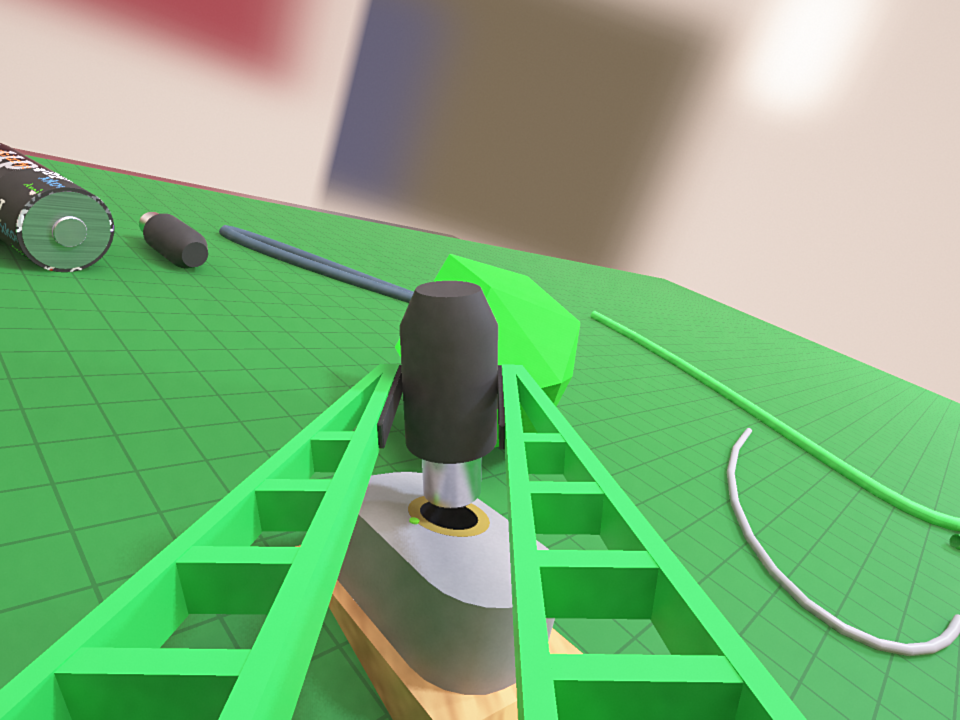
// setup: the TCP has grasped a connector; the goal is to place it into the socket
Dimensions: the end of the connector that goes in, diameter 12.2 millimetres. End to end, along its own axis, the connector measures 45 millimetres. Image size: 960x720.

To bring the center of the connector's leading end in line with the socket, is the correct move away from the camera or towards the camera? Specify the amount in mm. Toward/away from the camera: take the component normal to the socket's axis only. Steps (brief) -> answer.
Tip at (452, 497), socket at (449, 514)
Gap along the axis ≈ 3.2 mm
Pushed straight in, it lands at (449, 511)
Its miss has a component of 3.5 px away from the camera
Scale that way ≈ 2.17 px/mm
Offset = 3.5 / 2.17 = 1.6 mm
So: towards, 1.6 mm
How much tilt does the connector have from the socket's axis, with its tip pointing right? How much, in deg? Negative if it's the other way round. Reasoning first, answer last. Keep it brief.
Tip at (452, 497)
30 mm back along its center line: (449, 366)
If it were straight, that would be at (482, 361)
The difference has a component of 29.7 px left
At about 5.07 px/mm, that's 29.7 / 5.07 = 5.9 mm
Its tail end leans asin(5.9 / 30) = 11° that way, so its tip points right
So: 11
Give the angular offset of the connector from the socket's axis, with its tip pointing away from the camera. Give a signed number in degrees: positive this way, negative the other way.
11
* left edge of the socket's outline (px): (420, 508)
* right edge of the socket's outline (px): (478, 521)
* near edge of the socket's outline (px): (446, 528)
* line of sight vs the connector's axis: 55 degrees
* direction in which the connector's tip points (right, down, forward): [0.00, 0.93, 0.37]
